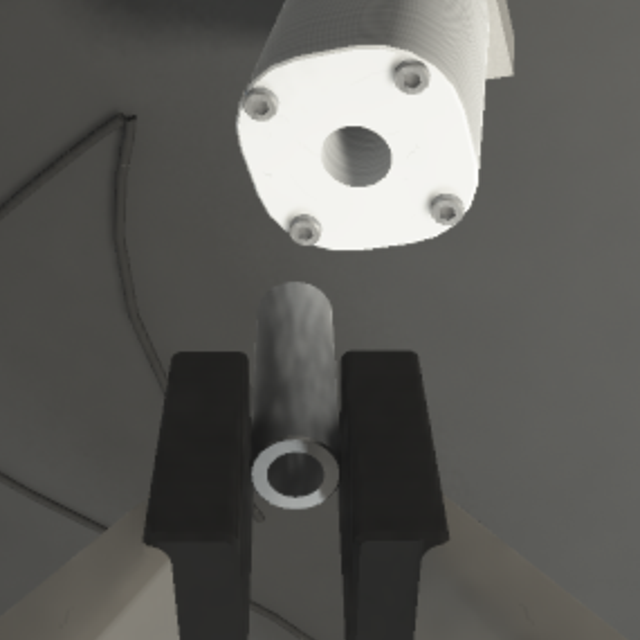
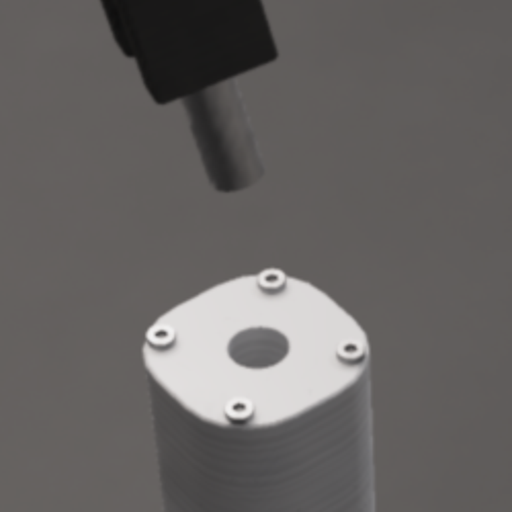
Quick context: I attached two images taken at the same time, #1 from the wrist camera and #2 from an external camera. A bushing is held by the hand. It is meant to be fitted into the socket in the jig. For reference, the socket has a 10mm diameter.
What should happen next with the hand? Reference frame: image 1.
Swing the bushing's rear end 7.9° to the left and 11.6° further from the camera, pivoting on its leading end. Shift the bushing 2 mm to the right and 1 mm further from the camera. Then guide it straight in.
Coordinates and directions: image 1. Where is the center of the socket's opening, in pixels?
(356, 157)
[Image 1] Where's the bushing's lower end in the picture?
(294, 315)
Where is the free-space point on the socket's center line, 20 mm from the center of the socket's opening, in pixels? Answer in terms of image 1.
(335, 240)
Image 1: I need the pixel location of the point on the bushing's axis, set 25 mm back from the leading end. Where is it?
(295, 449)
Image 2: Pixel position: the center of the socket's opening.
(258, 347)
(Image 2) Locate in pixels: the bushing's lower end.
(237, 175)
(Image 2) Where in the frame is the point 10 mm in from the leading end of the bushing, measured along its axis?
(217, 118)
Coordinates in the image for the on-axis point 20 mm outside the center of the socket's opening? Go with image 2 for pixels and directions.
(250, 251)
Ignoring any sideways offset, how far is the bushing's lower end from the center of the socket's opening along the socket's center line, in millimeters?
37 mm
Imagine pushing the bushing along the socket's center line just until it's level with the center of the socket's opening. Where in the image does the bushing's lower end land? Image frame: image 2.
(252, 359)
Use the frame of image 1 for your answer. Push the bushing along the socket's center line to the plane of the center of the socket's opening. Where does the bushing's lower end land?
(341, 145)
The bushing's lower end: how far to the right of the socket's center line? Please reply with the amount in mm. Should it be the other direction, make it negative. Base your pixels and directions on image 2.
-1
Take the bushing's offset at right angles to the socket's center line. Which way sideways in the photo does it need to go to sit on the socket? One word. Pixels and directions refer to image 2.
right
